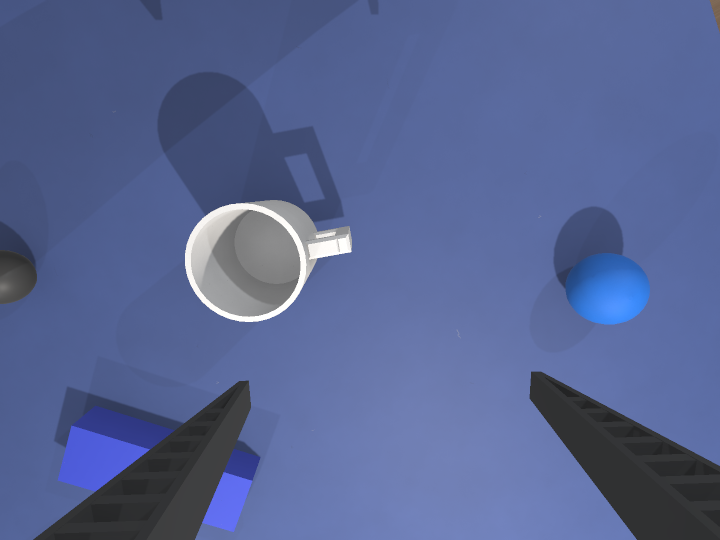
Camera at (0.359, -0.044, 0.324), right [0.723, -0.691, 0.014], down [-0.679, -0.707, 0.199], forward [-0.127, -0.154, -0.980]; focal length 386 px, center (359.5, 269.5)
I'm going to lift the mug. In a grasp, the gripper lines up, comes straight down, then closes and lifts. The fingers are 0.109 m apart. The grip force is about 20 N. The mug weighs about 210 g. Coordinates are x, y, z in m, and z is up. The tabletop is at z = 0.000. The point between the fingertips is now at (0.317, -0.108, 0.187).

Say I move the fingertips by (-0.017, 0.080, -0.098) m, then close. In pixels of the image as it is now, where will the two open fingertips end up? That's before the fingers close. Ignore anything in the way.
(177, 242) and (355, 237)

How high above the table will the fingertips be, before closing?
0.088 m

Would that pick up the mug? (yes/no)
yes
